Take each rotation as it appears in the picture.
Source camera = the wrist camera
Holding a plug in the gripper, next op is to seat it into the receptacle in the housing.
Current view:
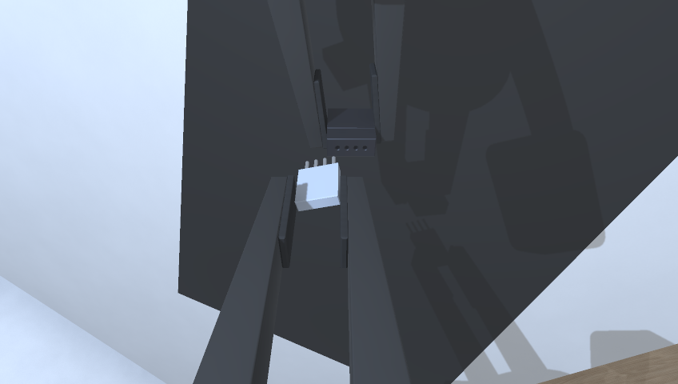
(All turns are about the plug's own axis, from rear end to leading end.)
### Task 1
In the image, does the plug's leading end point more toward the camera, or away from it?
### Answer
away
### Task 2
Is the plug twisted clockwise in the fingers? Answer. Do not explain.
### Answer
no
